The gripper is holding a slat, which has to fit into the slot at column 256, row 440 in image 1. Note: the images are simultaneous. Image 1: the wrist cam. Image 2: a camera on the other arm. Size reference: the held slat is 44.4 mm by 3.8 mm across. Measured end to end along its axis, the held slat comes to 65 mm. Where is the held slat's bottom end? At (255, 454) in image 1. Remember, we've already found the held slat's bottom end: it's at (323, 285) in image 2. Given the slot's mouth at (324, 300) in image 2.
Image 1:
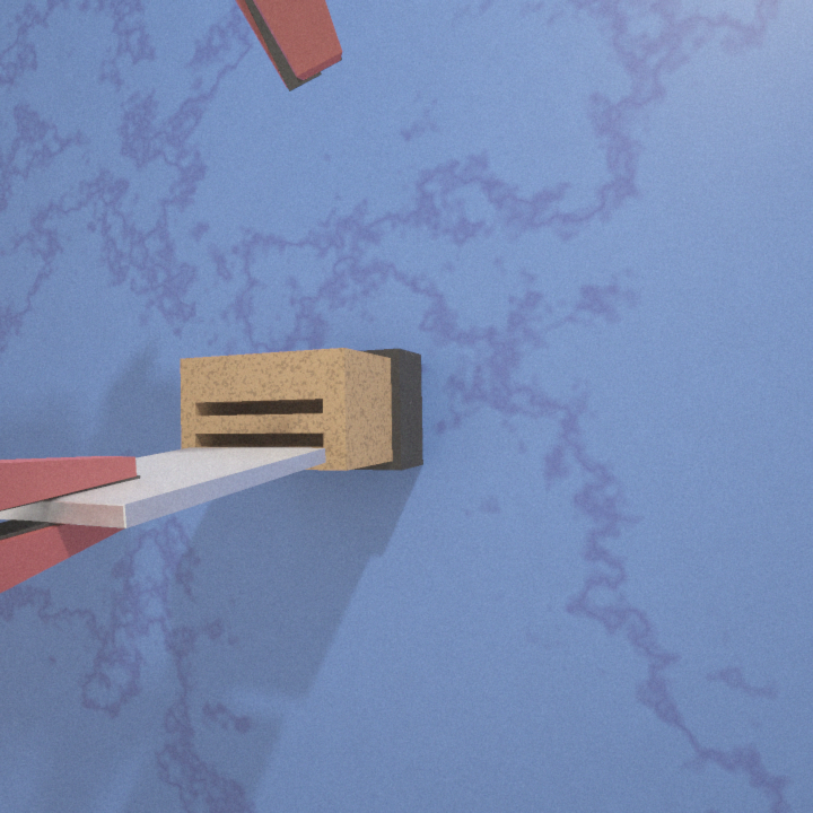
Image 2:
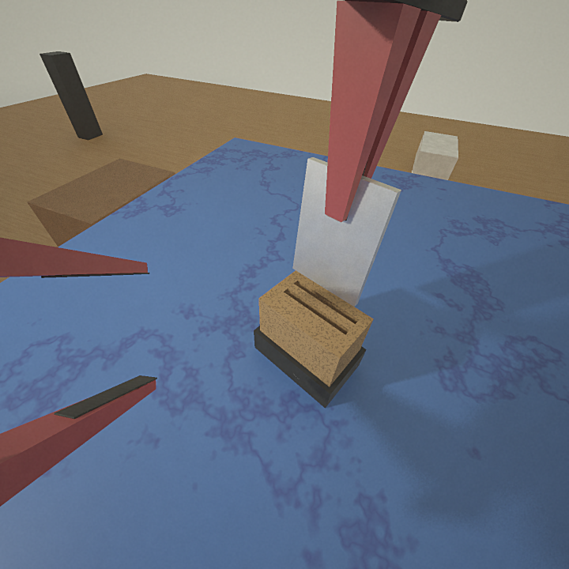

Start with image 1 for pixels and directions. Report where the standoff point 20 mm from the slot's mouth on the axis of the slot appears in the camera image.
(209, 444)
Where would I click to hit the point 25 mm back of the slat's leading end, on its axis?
(192, 470)
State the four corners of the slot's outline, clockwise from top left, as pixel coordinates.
(195, 433), (323, 432), (323, 447), (195, 447)
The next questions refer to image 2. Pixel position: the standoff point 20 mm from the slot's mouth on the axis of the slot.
(330, 276)
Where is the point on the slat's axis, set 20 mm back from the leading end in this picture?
(330, 257)
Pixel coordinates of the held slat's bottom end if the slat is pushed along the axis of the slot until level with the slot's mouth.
(321, 293)
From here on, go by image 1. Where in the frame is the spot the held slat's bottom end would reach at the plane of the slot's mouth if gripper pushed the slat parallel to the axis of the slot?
(270, 452)
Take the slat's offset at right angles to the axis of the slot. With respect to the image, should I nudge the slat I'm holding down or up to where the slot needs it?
up
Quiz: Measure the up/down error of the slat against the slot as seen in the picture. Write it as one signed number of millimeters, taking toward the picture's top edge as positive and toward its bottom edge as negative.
-4 mm
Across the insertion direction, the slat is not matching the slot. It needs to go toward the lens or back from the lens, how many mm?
Back from the lens, 4 mm.
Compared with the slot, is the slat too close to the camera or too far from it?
Too close
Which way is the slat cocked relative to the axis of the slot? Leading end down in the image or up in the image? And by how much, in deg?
up, 4°
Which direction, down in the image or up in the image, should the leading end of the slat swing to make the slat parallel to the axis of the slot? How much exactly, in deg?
down, 4°
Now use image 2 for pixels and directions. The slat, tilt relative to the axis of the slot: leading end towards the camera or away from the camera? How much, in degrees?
towards, 4°
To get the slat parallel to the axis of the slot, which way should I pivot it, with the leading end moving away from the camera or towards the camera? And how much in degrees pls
away, 4°
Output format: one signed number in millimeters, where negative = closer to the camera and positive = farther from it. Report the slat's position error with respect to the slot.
5
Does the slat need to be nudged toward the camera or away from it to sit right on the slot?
Toward it
